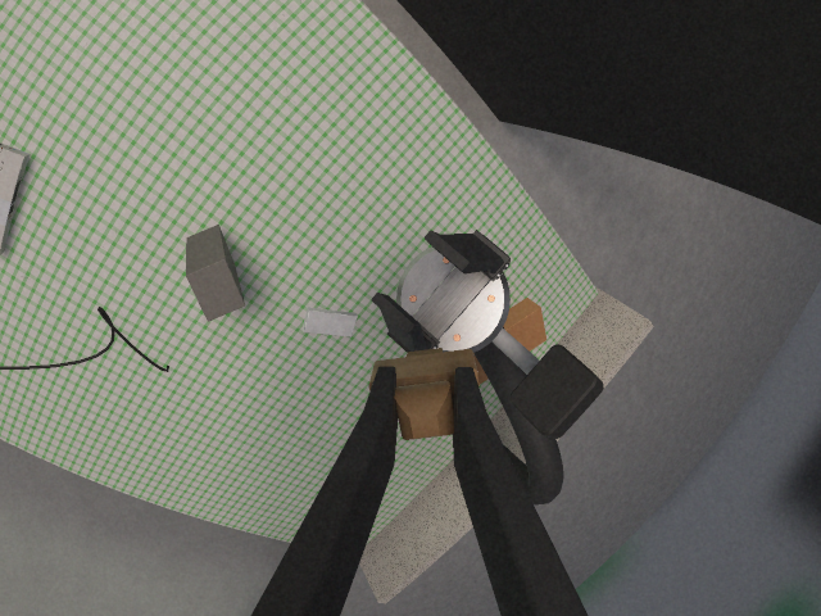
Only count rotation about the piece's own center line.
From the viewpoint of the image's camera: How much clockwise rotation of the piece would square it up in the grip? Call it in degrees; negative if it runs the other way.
+9
